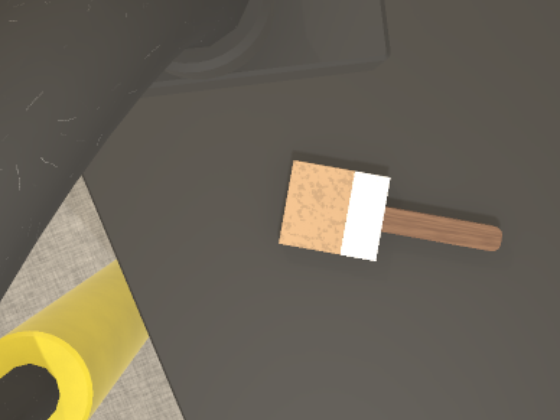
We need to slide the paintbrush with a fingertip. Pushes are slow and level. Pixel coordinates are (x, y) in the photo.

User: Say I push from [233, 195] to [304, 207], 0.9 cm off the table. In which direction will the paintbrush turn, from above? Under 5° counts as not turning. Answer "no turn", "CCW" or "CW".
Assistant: no turn
